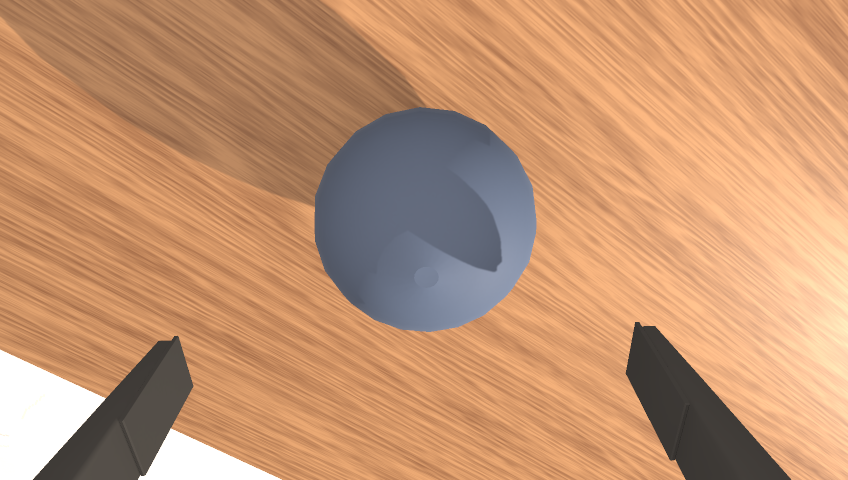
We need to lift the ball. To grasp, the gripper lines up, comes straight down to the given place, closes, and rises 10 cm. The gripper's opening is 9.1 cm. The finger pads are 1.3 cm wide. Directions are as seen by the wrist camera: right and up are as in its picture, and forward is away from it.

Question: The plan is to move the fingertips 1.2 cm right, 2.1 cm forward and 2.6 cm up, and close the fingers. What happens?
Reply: It's held firmly, and lifts cleanly.

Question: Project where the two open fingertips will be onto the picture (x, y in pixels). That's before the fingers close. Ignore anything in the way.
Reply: [272, 234] and [644, 223]

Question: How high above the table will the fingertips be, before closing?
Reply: 3.5 cm

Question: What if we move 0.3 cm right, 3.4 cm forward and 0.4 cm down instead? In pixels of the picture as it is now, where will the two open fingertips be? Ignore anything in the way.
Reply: [253, 345] and [591, 335]

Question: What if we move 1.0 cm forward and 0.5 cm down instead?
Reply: [205, 374] and [613, 361]
